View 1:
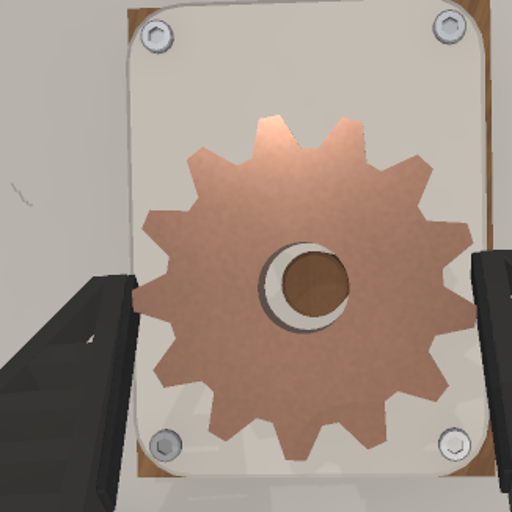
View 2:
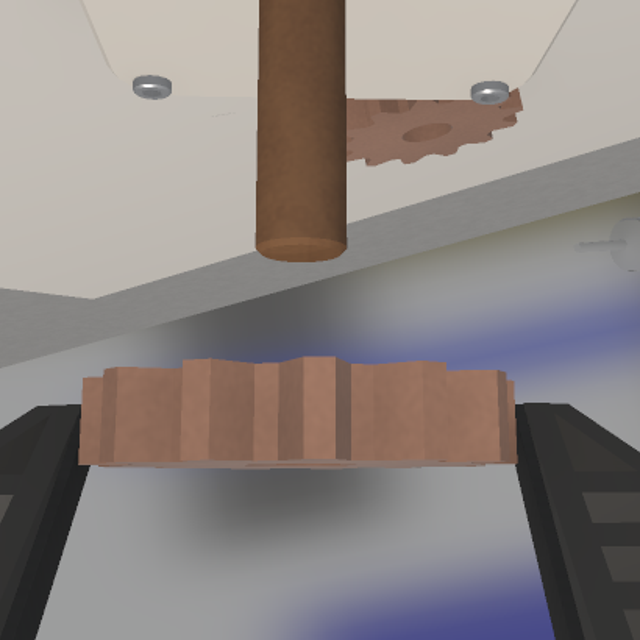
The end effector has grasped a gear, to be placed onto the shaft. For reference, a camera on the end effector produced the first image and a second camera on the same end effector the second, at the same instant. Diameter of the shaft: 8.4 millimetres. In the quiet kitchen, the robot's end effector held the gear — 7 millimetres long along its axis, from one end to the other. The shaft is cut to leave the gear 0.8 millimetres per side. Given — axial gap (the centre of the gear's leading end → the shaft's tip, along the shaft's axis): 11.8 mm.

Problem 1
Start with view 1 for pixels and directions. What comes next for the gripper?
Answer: It's lined up and straight, so guide it straight on.
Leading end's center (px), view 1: (307, 286)
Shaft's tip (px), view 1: (314, 284)
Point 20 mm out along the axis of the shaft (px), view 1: (302, 288)
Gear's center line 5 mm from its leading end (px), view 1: (304, 287)
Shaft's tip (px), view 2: (301, 253)
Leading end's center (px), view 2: (300, 382)
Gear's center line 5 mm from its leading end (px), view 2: (300, 439)
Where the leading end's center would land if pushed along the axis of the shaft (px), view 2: (301, 253)
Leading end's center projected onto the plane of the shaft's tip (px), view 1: (314, 284)
